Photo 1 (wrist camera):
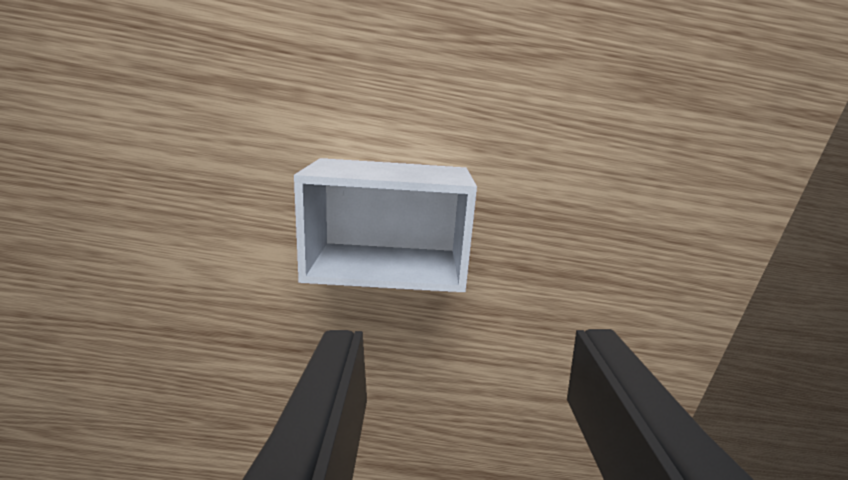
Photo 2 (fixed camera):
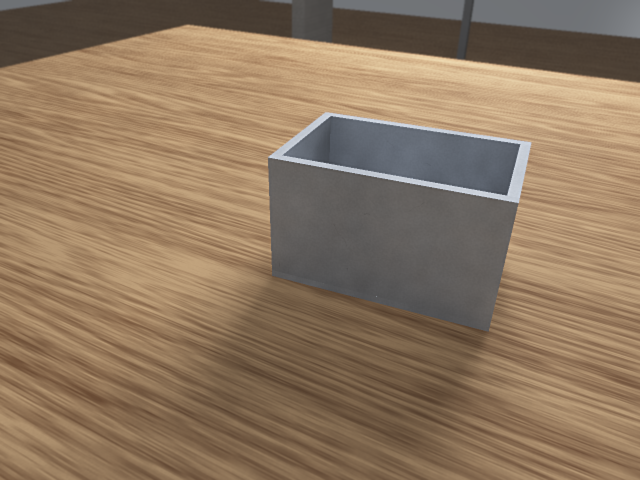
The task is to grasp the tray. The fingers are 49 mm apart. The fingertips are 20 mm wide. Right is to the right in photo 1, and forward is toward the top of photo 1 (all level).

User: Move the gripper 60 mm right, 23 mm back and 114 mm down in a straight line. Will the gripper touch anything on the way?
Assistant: No
